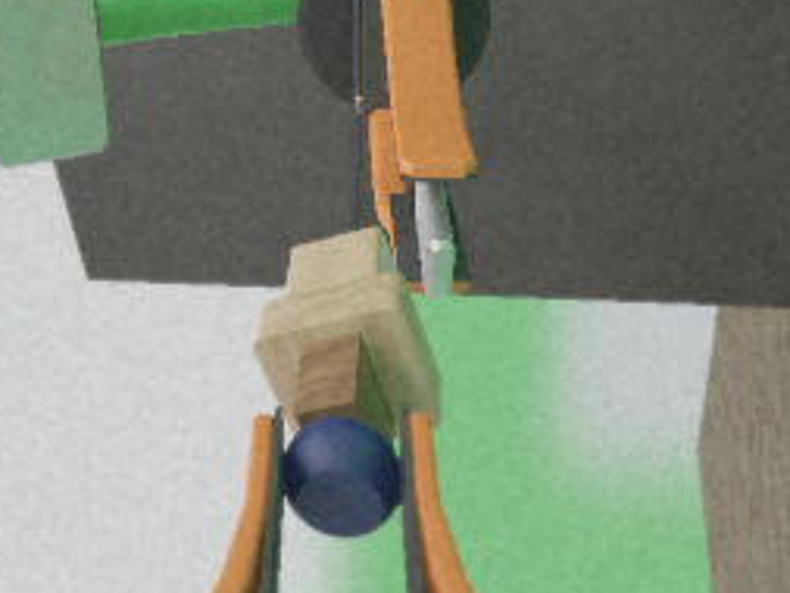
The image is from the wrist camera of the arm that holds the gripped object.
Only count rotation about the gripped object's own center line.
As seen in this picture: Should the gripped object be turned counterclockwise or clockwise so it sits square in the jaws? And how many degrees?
Clockwise, 18°
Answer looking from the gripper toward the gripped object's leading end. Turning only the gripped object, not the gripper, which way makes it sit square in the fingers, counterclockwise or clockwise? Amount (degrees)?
Clockwise, 18°
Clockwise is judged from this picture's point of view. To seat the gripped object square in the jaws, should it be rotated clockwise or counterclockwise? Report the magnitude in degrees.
Clockwise, 18°
